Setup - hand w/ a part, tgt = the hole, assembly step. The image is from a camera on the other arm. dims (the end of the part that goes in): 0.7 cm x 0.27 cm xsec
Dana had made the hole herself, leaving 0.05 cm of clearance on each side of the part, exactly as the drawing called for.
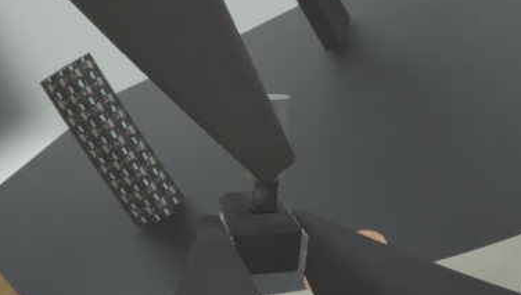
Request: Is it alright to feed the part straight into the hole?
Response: Yes. It's lined up and straight, so slide it straight in.
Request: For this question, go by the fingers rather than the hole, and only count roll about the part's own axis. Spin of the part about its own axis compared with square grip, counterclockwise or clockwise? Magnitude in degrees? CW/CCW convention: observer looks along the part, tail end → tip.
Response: Hard to tell from this view: probably between 6° clockwise and 23° counterclockwise. I'd look again from closer, or from another side.
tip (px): x=264, y=210
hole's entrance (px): x=264, y=210
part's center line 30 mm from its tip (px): x=269, y=116
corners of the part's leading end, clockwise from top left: x=252, y=209, x=274, y=208, x=276, y=211, x=253, y=212
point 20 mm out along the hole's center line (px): x=268, y=149
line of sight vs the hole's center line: 68°
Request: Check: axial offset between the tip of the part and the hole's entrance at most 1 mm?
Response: yes
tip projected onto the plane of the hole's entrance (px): x=264, y=210
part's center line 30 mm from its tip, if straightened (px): x=269, y=116
